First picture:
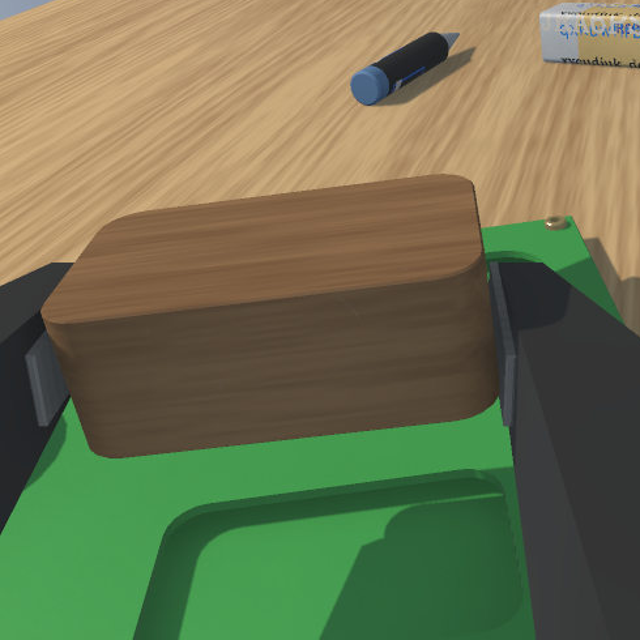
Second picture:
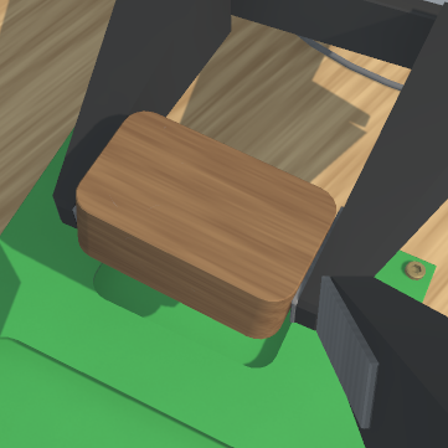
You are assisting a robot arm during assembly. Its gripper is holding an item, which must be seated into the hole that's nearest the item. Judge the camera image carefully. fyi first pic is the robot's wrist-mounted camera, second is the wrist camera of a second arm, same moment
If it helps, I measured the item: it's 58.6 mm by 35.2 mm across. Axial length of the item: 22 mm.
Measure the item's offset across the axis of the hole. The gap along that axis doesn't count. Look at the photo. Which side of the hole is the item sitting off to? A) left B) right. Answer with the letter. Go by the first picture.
B

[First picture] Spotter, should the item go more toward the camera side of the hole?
Yes

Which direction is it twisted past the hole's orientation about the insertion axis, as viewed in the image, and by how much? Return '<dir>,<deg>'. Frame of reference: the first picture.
clockwise,2

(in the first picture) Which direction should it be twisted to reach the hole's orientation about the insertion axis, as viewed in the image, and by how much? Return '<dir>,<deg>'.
counterclockwise,2

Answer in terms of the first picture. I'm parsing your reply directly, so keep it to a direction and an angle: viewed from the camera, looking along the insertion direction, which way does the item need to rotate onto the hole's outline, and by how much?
counterclockwise 2°
